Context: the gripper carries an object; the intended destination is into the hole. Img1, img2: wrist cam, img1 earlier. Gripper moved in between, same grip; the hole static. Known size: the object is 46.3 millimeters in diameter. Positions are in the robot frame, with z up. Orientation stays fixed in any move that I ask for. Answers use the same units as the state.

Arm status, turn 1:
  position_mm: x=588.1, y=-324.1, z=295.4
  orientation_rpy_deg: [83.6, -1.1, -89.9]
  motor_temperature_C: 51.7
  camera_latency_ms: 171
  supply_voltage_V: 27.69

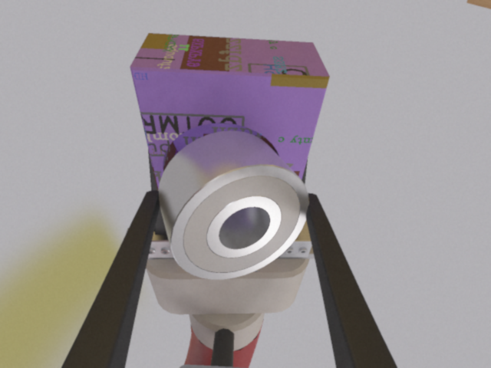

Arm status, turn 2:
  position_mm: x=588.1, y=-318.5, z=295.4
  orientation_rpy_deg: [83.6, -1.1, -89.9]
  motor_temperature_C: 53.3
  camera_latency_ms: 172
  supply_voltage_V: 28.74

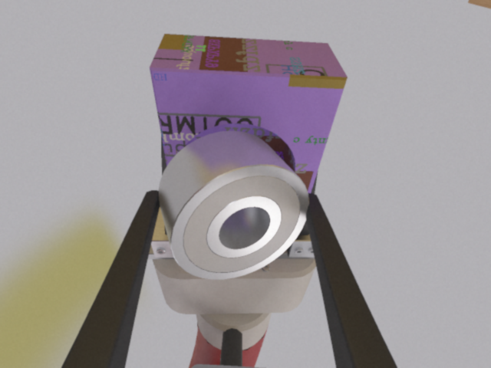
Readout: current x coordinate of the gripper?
588.1
